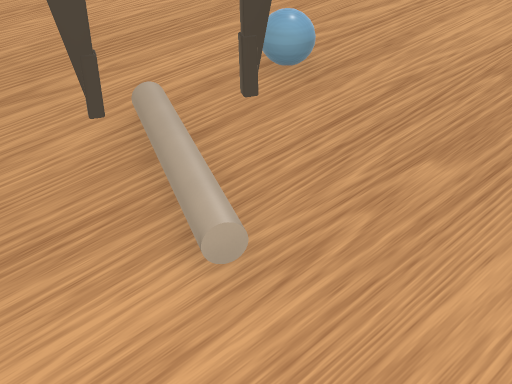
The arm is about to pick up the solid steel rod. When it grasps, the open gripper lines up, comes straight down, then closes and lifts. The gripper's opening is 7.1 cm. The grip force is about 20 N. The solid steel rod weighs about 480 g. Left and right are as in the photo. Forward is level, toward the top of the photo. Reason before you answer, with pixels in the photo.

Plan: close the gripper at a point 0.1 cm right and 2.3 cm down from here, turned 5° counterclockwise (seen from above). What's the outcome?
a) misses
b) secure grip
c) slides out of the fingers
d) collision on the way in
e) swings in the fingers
Open fingertips: (112, 156) and (242, 132)
Their height above the table: 1.8 cm
Way in: clear.
The fingers overlap it by 0.3 cm from their tips.
They meet a corner or a slope.
That's too steep for friction to hold.
Answer: c
